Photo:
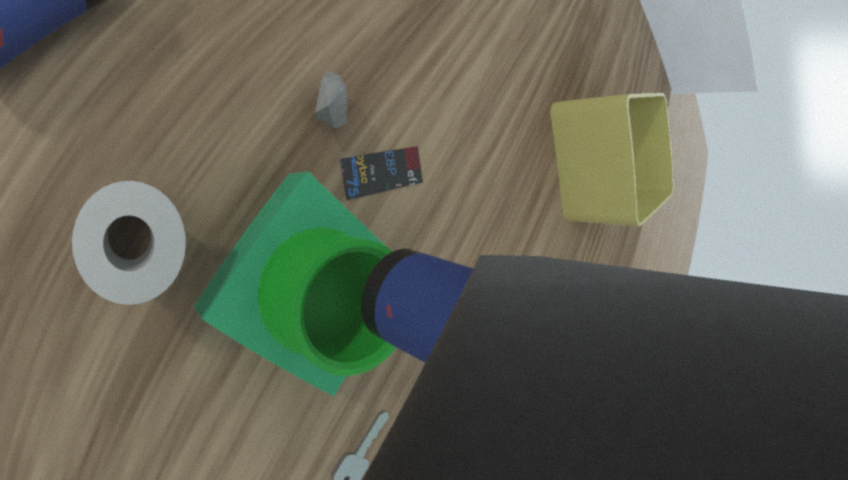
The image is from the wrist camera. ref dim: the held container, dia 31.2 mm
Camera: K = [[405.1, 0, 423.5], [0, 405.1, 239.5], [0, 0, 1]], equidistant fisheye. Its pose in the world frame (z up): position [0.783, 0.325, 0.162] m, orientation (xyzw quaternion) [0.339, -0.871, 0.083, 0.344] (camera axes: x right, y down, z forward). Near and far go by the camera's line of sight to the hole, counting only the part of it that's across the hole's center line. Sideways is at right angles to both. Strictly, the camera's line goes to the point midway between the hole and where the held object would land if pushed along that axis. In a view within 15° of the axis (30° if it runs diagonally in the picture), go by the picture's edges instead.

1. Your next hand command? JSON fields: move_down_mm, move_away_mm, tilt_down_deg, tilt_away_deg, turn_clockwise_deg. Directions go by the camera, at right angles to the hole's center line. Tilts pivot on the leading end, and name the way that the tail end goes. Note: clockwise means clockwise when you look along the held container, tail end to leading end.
{"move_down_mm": 9.5, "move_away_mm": -6.2, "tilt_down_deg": -4, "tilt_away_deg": -8, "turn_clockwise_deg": 0}
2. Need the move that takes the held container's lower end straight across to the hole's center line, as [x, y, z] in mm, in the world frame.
[2.8, 11.0, 0.0]
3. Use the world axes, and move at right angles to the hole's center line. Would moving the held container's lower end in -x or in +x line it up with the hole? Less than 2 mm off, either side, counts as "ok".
+x
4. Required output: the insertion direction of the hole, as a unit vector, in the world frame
[0.00, 0.00, -1.00]
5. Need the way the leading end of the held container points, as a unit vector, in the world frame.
[0.16, -0.02, -0.99]
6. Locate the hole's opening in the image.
(358, 309)
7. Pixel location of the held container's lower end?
(393, 292)
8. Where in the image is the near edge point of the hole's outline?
(310, 292)
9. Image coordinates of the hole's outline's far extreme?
(399, 323)
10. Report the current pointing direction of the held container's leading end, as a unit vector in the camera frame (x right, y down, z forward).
[-0.72, -0.20, 0.66]
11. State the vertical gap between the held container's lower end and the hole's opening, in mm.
7.0
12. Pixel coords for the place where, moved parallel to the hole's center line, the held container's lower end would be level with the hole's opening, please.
(381, 288)
